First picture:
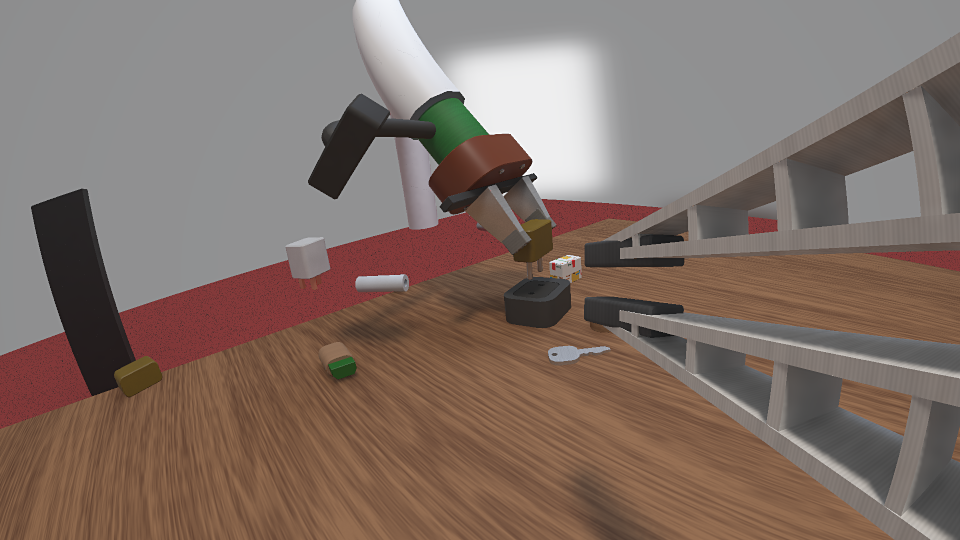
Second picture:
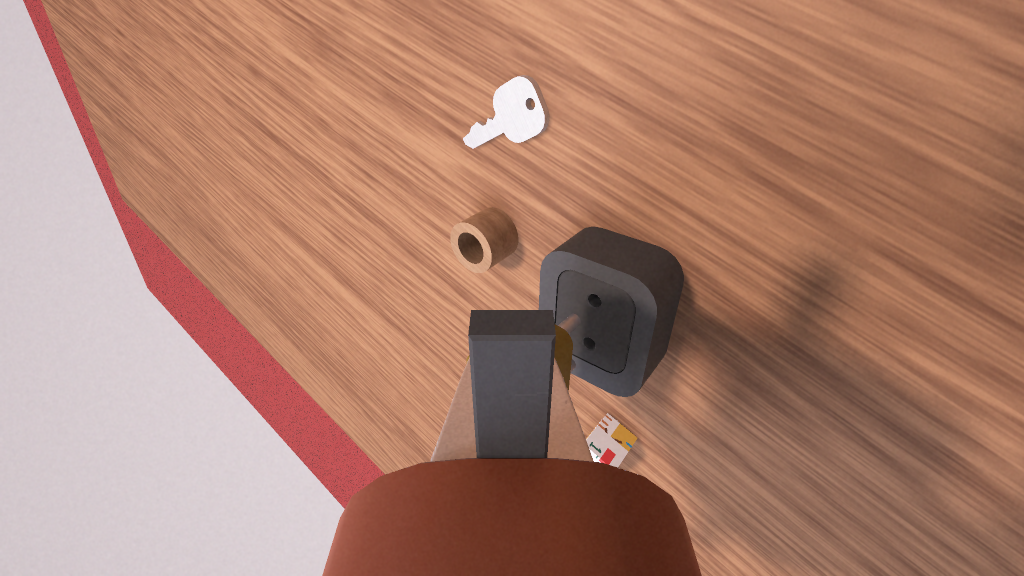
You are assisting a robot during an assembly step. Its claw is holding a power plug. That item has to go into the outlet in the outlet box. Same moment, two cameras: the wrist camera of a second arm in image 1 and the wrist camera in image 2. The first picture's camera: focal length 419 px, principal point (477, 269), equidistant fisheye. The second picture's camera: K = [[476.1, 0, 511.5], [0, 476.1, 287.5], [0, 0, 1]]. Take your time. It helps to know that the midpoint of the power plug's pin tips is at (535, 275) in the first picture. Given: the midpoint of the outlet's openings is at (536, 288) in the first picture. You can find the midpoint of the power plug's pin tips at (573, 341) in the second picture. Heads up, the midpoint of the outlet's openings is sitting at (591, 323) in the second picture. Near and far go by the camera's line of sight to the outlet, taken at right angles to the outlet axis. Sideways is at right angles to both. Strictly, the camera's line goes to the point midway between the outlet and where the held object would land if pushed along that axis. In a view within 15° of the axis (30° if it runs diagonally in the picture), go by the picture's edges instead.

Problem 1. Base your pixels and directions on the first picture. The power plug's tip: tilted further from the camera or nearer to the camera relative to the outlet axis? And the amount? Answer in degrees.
0.4 degrees further

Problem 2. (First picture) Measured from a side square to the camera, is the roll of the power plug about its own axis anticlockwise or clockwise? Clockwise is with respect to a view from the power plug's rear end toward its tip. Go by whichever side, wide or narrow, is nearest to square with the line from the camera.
clockwise

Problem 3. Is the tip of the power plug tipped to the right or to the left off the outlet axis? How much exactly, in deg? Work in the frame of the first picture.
0.5 degrees left
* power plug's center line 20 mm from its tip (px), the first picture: (533, 250)
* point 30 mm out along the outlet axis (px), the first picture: (533, 253)
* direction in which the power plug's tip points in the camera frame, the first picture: [0.11, 0.95, 0.30]
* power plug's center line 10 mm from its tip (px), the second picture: (556, 357)
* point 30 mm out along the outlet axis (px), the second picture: (541, 372)
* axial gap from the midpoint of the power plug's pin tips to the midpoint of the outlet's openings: 11.8 mm
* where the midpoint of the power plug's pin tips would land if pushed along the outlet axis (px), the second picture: (591, 323)
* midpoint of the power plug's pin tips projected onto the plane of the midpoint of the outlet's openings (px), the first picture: (536, 288)
